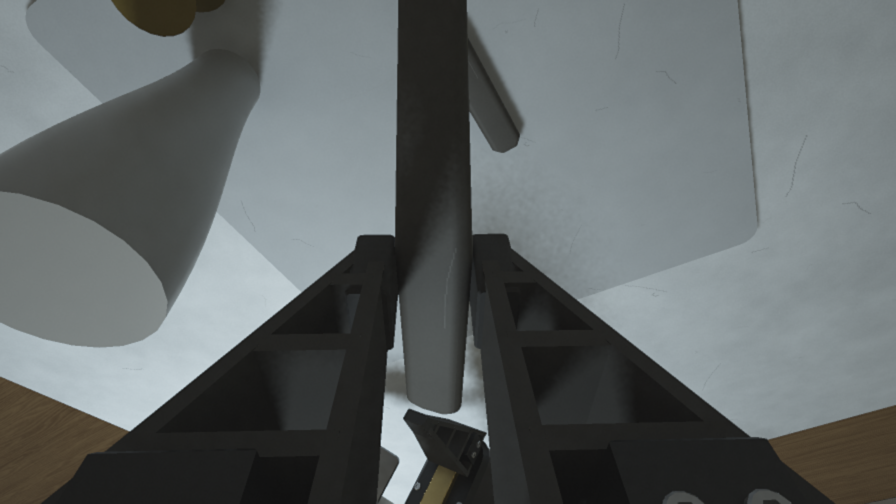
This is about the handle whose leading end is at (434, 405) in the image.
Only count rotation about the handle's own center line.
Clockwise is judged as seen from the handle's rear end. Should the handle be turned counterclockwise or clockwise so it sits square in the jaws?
Counterclockwise
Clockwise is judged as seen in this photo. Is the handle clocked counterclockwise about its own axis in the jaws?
No
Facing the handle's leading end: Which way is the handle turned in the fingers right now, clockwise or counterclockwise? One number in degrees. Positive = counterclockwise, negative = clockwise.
+18.3
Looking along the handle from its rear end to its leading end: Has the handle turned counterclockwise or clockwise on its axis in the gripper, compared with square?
Clockwise
